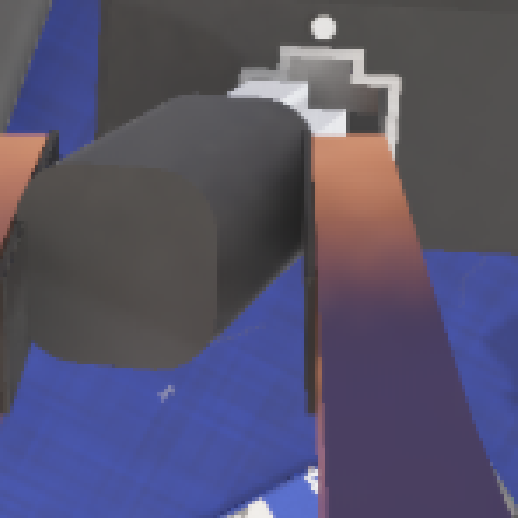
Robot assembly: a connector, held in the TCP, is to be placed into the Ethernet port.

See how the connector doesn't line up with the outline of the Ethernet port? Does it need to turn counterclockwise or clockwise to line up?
clockwise

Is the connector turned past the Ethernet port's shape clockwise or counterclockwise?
counterclockwise

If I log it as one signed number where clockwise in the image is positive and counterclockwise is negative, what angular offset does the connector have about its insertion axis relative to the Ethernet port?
-3°

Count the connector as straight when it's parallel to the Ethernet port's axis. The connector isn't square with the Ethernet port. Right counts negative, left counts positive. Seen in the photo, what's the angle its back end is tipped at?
14°

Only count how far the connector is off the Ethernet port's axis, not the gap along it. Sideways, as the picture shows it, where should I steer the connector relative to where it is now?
Further right

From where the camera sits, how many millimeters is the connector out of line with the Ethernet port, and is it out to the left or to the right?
3.3 mm, to the left

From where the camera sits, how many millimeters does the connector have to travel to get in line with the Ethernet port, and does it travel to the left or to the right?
3.3 mm, to the right

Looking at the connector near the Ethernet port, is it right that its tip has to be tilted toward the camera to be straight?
Yes

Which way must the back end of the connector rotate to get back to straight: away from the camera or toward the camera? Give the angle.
Away from the camera, 7°
